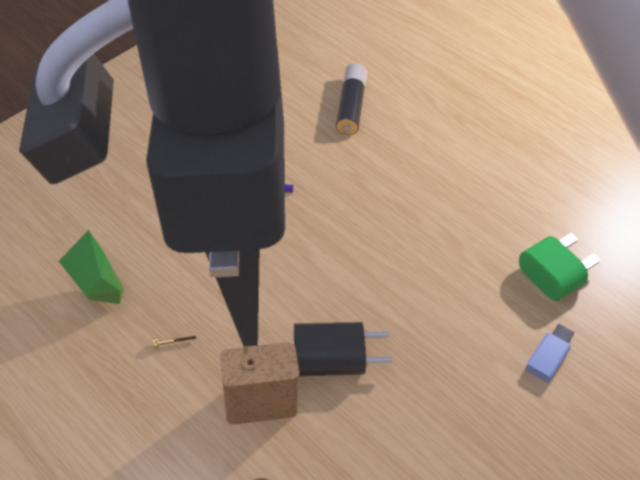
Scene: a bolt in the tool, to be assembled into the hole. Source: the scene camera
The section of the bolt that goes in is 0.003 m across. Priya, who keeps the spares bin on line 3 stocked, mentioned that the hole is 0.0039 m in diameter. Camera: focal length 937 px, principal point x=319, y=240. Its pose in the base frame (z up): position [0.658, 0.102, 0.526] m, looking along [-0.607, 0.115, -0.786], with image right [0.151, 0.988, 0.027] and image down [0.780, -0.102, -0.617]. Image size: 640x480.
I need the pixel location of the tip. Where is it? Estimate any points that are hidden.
x=245, y=352

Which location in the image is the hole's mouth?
x=250, y=362

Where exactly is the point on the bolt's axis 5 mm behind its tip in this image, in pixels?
x=245, y=348

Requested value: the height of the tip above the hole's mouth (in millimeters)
10.8

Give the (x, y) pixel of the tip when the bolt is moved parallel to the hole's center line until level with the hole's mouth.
x=246, y=362

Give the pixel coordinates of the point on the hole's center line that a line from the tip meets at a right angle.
x=249, y=352

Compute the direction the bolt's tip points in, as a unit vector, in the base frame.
[-0.12, -0.05, -0.99]

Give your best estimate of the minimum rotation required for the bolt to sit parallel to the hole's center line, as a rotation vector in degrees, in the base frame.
[3, -7, 0]

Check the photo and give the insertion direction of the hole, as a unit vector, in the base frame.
[0.00, 0.00, -1.00]
